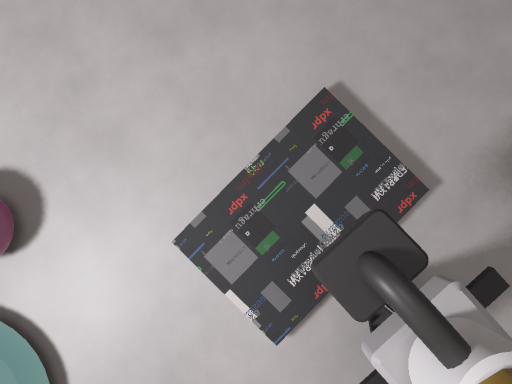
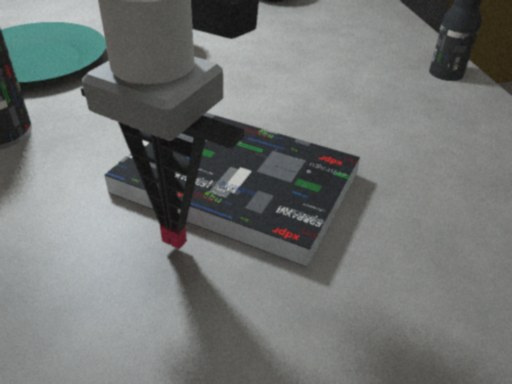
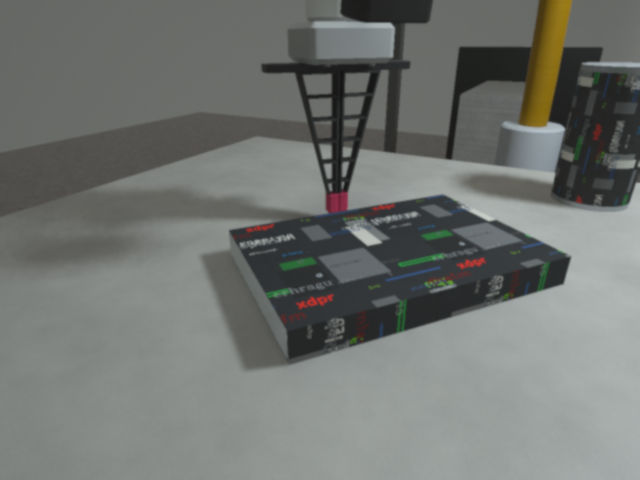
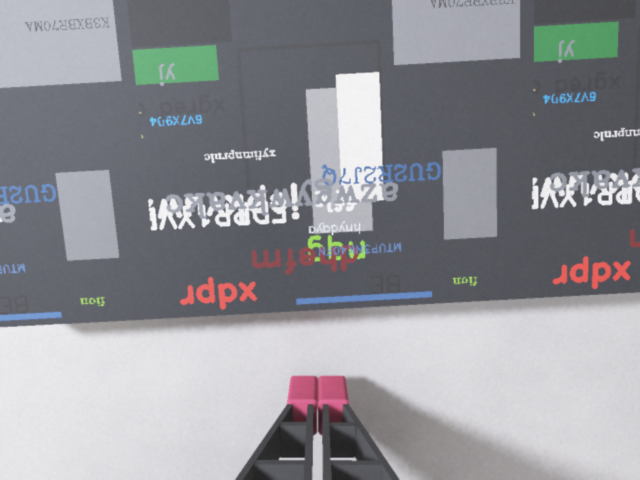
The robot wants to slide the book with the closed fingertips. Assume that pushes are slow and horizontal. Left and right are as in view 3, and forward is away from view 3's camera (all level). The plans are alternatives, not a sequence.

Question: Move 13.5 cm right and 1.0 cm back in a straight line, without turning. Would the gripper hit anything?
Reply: Yes

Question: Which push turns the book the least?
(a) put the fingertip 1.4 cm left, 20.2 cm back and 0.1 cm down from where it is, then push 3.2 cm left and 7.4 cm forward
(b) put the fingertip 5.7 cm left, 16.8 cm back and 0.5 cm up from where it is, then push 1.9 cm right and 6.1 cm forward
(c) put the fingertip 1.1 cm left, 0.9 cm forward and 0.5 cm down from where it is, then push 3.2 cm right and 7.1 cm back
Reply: (c)

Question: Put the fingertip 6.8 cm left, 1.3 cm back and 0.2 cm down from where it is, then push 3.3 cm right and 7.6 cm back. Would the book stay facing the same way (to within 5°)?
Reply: No.

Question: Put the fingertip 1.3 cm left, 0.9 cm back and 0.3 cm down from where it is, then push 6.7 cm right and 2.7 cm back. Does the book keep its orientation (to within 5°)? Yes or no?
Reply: No

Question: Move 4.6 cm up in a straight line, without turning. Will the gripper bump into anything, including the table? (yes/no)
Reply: no
